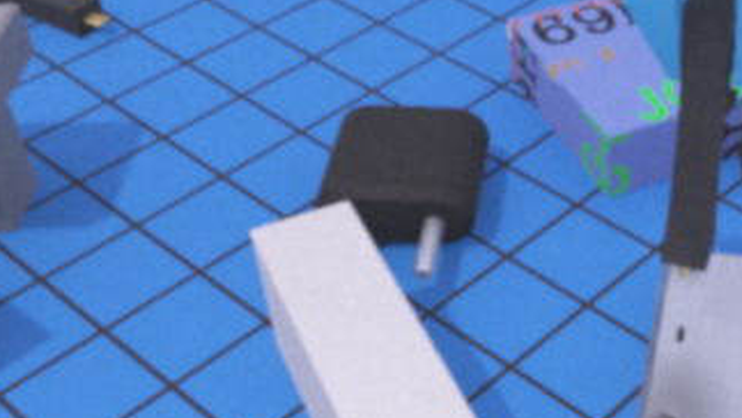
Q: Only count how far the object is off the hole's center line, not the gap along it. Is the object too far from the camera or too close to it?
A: Too far from the camera, by 2.8 mm.
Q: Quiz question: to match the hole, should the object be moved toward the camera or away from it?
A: Toward it
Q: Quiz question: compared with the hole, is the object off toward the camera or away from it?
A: Away from it
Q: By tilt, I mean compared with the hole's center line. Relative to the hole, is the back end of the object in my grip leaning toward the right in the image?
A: Yes
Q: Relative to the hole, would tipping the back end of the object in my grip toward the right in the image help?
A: No
